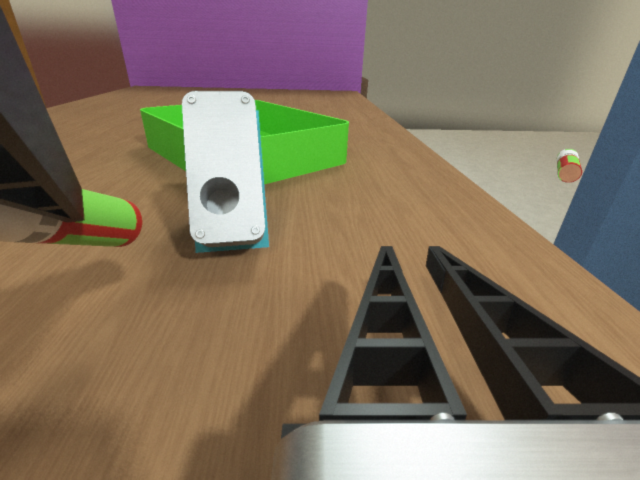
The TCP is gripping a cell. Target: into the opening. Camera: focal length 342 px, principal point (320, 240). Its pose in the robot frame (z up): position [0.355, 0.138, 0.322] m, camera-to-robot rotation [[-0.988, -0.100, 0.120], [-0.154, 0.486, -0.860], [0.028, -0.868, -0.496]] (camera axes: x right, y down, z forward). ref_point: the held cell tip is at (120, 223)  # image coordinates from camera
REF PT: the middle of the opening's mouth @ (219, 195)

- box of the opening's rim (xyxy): [199, 176, 239, 214]
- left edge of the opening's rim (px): (199, 194)
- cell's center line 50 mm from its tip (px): (3, 206)
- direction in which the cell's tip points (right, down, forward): [0.11, 0.05, 0.99]
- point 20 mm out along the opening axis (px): (215, 187)
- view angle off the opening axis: 14 degrees
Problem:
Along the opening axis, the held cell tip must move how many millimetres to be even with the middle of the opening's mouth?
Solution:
Unclear when looking along the axis: probably 28 to 50 mm. A side view would help.
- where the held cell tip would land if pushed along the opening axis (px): (148, 233)
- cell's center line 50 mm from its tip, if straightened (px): (54, 199)
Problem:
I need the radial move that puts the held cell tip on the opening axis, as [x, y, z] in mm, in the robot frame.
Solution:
[-33.1, -24.1, 15.8]
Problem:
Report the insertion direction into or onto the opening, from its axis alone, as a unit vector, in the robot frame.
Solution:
[0.29, -0.77, -0.57]
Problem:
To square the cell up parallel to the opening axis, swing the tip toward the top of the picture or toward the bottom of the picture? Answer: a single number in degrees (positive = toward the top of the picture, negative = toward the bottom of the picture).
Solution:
-2
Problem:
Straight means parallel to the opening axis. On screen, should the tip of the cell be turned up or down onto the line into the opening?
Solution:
down
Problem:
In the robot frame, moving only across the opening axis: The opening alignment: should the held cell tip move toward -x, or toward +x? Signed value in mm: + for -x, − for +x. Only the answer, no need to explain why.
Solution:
33
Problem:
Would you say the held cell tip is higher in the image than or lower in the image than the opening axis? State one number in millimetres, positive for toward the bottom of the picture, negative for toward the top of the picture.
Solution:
23
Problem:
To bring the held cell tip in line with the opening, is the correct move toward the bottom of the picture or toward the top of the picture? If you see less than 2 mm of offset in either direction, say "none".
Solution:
up
